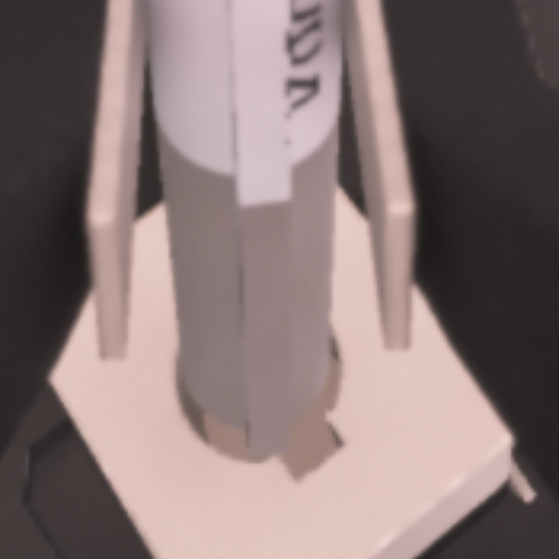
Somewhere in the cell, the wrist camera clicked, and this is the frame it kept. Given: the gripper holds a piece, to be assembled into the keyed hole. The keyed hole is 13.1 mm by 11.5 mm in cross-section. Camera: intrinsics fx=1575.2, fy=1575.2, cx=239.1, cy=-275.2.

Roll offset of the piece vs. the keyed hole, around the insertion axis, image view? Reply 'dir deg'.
cw 26
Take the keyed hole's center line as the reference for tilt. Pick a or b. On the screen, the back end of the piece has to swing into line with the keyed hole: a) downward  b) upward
a
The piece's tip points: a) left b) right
a
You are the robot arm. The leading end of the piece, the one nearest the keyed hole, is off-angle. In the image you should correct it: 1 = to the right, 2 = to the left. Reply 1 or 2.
1
